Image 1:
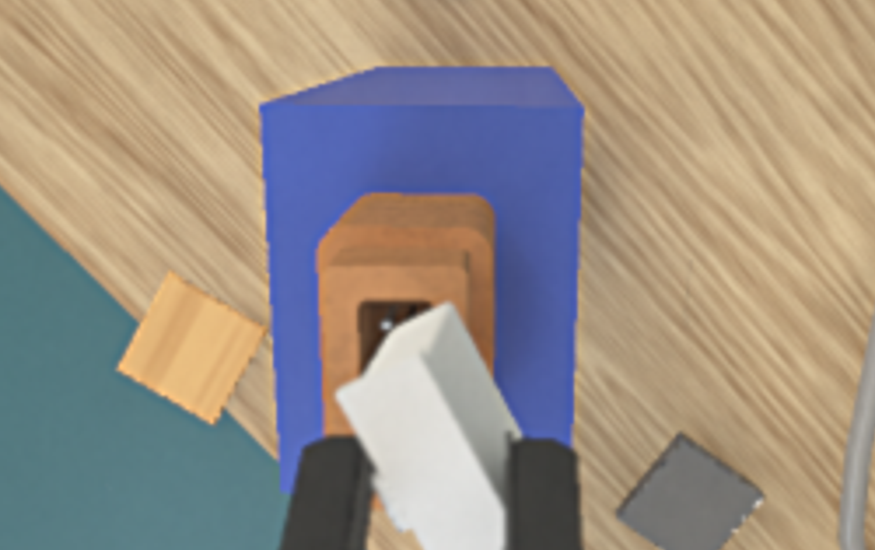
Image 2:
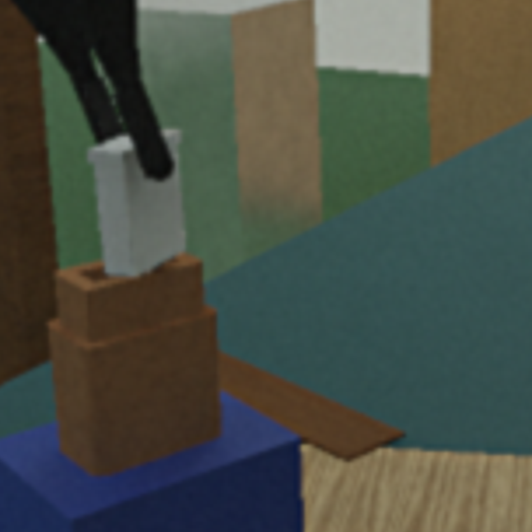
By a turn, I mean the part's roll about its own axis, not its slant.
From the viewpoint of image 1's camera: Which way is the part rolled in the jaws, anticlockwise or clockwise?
anticlockwise
